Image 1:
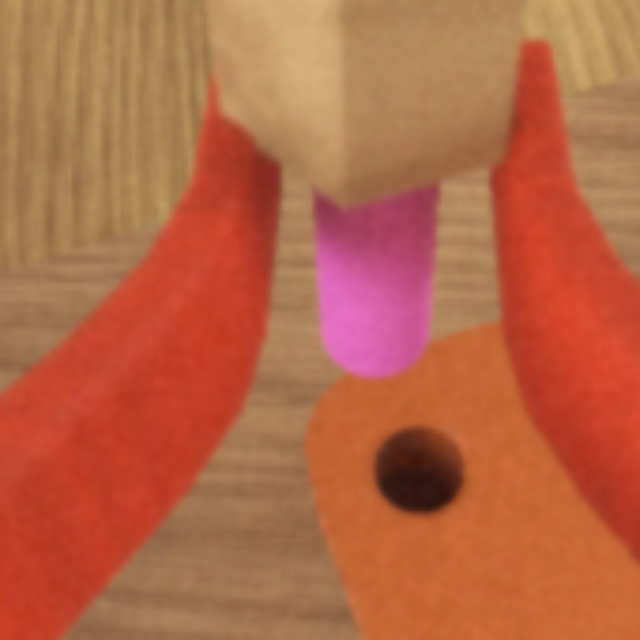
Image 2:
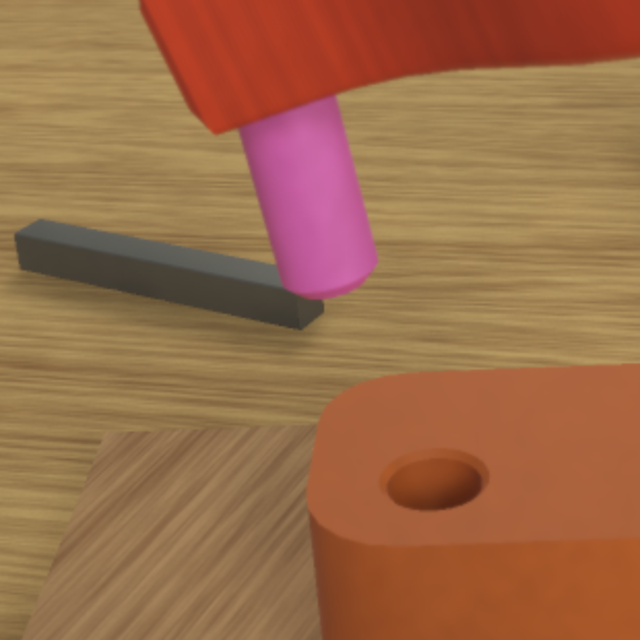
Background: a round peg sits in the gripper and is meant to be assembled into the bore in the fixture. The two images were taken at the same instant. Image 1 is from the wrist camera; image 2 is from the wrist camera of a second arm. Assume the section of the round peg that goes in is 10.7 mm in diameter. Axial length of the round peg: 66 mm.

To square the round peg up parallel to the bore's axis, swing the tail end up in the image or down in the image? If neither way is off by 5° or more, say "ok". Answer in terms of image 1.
down
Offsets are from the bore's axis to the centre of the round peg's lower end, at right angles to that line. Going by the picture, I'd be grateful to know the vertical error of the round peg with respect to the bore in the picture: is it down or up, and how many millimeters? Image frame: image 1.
Up, 7.7 mm
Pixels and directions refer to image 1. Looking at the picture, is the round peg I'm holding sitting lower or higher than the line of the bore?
higher
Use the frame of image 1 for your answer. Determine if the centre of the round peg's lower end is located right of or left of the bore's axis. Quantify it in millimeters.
5.6 mm left
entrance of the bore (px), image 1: (419, 468)
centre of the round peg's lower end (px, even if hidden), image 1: (375, 336)
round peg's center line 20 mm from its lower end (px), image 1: (375, 226)
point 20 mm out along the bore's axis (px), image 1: (428, 427)
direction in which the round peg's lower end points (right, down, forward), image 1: [-0.02, 0.65, 0.76]
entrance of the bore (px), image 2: (434, 478)
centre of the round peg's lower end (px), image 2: (333, 283)
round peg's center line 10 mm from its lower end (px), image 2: (310, 199)
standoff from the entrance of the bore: 27.0 mm
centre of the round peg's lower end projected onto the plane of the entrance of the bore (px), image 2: (353, 494)
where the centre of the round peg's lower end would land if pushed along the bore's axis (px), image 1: (373, 407)
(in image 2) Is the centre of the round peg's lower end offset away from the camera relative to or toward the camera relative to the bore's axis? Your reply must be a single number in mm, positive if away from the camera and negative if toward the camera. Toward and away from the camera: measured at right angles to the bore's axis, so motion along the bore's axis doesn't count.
-1.7
